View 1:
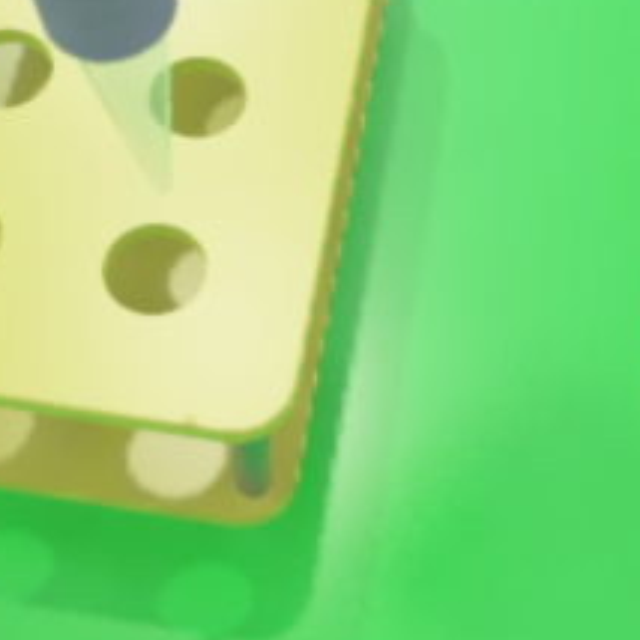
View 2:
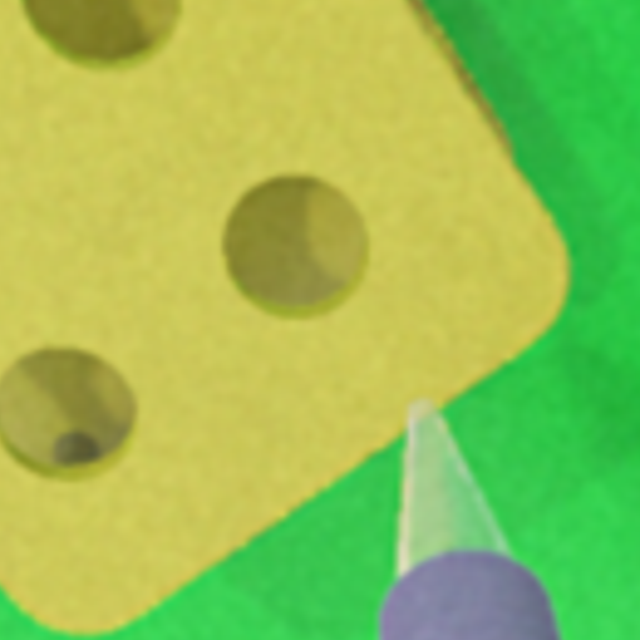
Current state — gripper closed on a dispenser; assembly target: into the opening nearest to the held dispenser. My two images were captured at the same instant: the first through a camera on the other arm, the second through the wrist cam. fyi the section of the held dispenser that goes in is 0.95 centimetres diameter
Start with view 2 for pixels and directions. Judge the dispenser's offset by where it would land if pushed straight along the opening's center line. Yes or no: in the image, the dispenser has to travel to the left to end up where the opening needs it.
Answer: Yes
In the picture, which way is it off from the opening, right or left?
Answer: right
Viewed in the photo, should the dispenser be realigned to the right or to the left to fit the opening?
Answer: Left
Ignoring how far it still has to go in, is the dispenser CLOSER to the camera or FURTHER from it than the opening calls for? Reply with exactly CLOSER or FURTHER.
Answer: FURTHER
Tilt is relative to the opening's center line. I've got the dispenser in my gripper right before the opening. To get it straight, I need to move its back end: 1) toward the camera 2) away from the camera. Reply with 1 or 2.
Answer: 1
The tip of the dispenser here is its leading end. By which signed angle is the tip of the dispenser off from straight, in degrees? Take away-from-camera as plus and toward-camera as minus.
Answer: -3°
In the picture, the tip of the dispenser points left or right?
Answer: right
